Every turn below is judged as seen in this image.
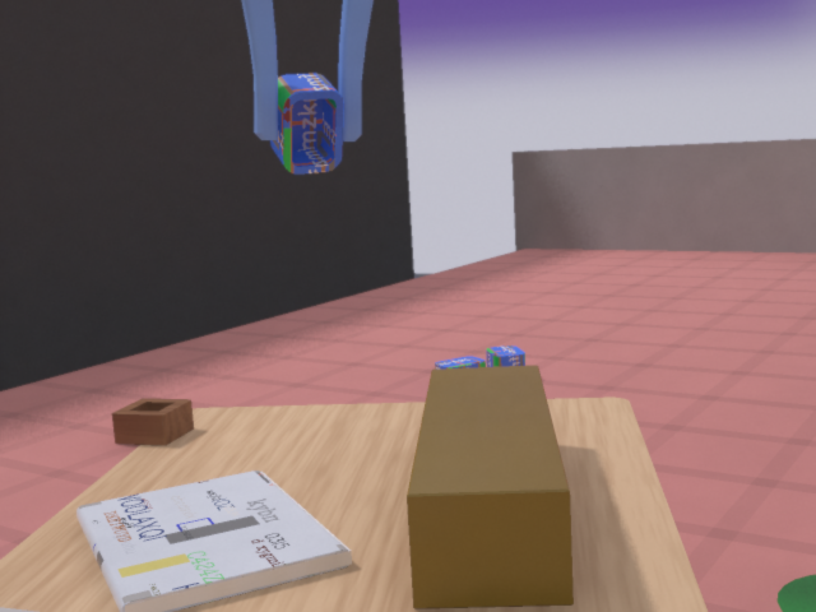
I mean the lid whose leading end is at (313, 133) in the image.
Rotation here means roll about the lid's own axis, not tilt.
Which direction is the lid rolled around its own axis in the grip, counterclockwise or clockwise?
Counterclockwise
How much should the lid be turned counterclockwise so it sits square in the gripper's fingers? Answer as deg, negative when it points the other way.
-5
